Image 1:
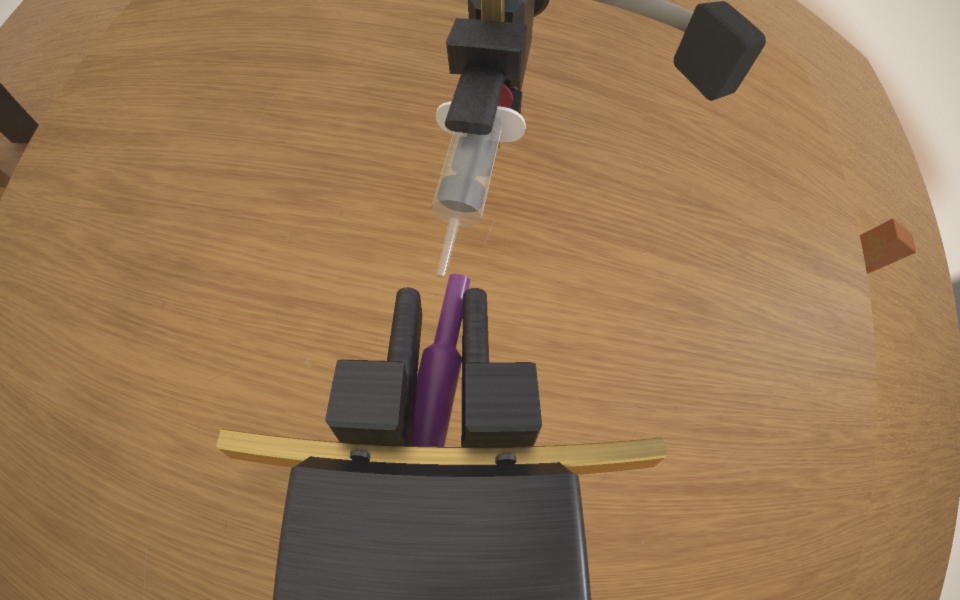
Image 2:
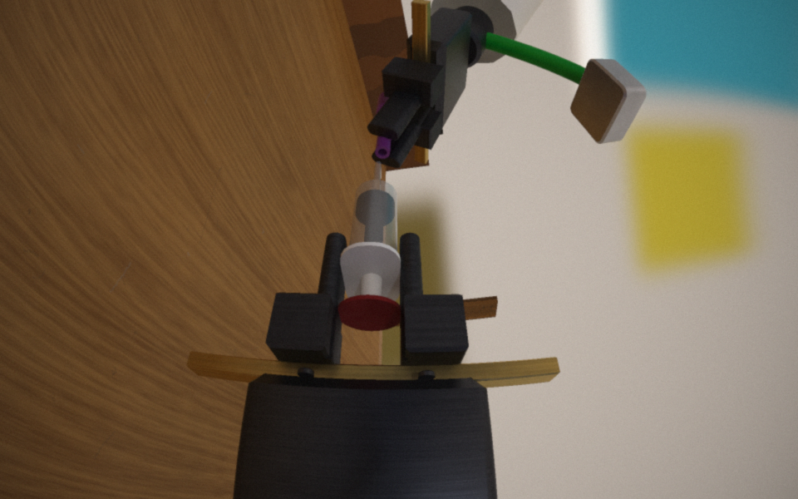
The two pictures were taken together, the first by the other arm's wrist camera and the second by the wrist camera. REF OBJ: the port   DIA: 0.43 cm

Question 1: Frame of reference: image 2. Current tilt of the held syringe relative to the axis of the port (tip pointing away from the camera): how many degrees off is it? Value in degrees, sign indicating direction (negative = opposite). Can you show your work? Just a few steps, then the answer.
If it were straight, the held syringe would be seen about 36° from end-on
It's seen about 36° from end-on
Its tail end leans 36 - 36 = 0°
Answer: 0
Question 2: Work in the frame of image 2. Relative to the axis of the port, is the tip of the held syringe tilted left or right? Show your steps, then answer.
Tip at [378, 163]
50 mm back along its center line: [373, 238]
If it were straight, that would be at [369, 239]
The difference has a component of 3.8 px right
At about 2.55 px/mm, that's 3.8 / 2.55 = 1.5 mm
Its tail end leans asin(1.5 / 50) = 2° that way, so its tip points left
Answer: Left
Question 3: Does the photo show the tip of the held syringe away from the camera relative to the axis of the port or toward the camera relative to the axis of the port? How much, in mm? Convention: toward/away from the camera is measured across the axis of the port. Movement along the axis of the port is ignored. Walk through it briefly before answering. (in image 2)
Image 2: tip at [378, 163], port at [382, 152]
Image 1: tip at [440, 276], port at [459, 278]
Let g be the gap along the axis, d the offset away from image 2's camera, and s the offset to the right in image 2
s ≈ -1.5 mm
In image 2 it looks 5.9 mm out along the axis: 0.56 g + 0.83 d + 0.01 s = 5.9
In image 1 it looks -0.9 mm out along the axis: 0.94 g - 0.09 d + 0.34 s = -0.9
Solving: g = 0.3 mm, d = 7.0 mm
Answer: Away, 7.0 mm
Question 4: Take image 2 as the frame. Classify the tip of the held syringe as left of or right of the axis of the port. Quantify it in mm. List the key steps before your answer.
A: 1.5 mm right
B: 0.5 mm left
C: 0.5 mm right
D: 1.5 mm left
Tip at [378, 163], port at [382, 152]
Gap along the axis ≈ 0.2 mm
Pushed straight in, it lands at [378, 163]
Its miss has a component of 3.1 px left
Scale that way ≈ 2.04 px/mm
Offset = 3.1 / 2.04 = 1.5 mm
Answer: D
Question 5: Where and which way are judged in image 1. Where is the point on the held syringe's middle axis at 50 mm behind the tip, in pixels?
[470, 157]
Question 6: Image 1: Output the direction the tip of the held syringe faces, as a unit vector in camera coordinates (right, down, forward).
[-0.19, 0.94, -0.28]
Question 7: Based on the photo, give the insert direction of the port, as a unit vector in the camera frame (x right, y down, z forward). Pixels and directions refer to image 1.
[-0.19, 0.93, -0.31]
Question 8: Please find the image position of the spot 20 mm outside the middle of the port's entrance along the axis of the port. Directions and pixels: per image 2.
[379, 177]
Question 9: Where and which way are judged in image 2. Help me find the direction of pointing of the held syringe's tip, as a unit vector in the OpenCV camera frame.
[-0.01, -0.76, 0.65]
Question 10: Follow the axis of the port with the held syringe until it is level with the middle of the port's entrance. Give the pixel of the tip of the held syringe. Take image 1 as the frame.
[440, 277]
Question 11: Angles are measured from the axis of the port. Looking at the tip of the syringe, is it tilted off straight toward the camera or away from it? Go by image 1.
Away
